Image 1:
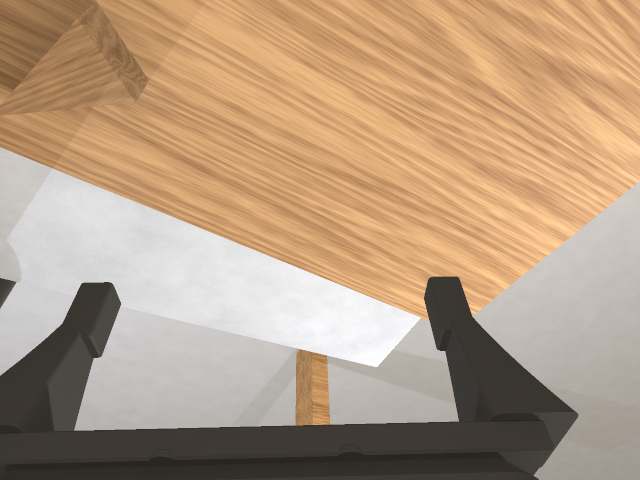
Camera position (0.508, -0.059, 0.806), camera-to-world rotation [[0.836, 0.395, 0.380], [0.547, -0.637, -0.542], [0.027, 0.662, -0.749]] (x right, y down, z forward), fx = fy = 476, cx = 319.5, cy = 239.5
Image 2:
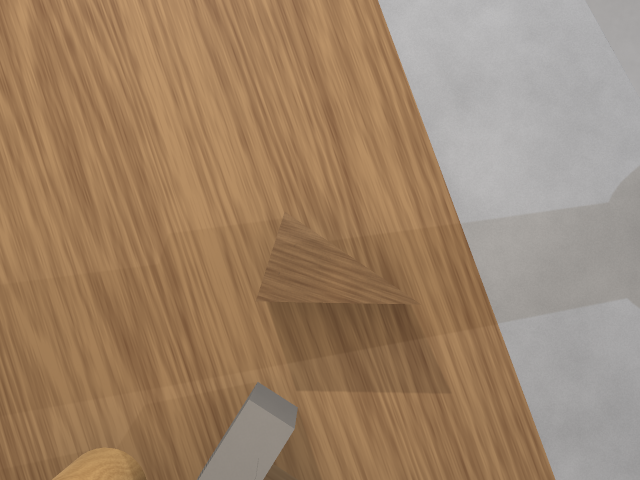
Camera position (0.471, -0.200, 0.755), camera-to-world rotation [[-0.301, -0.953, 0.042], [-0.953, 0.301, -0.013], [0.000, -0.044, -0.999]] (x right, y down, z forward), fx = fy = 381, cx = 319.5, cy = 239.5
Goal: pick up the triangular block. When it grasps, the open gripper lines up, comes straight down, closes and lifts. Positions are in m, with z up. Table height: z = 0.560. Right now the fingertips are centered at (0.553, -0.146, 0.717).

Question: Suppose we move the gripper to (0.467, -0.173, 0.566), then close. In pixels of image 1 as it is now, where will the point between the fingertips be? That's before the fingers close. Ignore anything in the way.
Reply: (101, 24)

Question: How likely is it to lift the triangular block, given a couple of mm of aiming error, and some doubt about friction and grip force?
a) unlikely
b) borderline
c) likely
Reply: b
